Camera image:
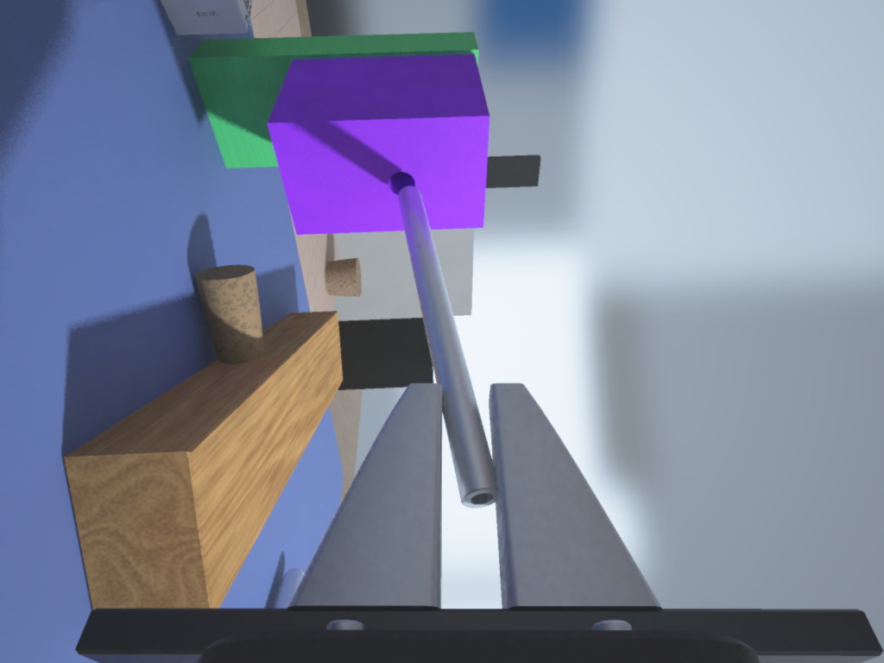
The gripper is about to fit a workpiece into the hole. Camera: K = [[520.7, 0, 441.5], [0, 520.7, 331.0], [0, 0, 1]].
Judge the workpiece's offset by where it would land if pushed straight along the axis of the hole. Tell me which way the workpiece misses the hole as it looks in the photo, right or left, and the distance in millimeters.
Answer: Right, 2 millimeters

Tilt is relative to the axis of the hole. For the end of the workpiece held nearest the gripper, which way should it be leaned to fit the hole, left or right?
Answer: left

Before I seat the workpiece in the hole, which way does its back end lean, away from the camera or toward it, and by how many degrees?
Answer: Toward the camera, by 2 degrees.

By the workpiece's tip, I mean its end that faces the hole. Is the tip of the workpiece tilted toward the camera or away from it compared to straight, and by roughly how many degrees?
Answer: Away from the camera, 2°

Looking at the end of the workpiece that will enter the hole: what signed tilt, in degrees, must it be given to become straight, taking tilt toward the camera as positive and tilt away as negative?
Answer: 2°
